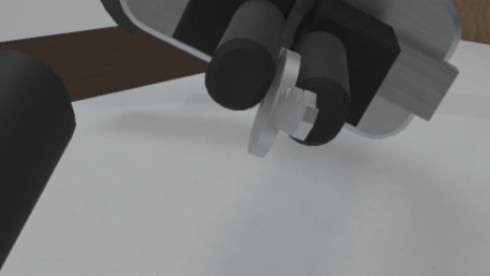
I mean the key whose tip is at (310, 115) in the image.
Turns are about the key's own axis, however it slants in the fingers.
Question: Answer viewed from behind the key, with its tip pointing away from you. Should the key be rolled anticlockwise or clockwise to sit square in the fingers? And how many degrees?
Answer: Anticlockwise, 6 degrees
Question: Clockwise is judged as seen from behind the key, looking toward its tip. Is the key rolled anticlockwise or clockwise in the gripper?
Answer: Clockwise
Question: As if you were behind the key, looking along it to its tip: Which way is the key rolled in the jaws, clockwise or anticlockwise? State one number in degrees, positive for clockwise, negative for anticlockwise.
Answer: 6
